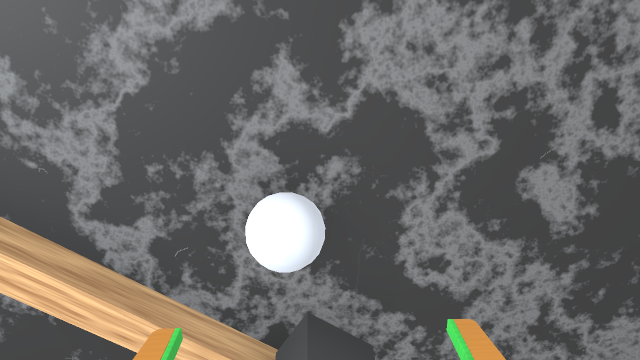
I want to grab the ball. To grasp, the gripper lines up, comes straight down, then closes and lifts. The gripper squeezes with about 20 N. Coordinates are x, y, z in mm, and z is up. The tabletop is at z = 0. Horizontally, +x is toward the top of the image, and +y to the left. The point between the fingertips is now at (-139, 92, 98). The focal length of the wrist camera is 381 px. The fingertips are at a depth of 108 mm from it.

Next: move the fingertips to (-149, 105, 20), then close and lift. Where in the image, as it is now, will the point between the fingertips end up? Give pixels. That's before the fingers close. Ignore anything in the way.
(286, 233)

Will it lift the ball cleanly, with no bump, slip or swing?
Yes.

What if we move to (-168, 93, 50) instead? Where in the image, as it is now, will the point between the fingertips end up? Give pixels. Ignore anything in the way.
(312, 304)

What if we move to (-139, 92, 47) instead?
(313, 240)

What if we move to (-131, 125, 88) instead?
(205, 285)

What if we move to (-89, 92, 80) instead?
(313, 141)

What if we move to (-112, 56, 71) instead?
(421, 201)

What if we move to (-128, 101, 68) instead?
(287, 242)

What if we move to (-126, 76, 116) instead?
(385, 340)
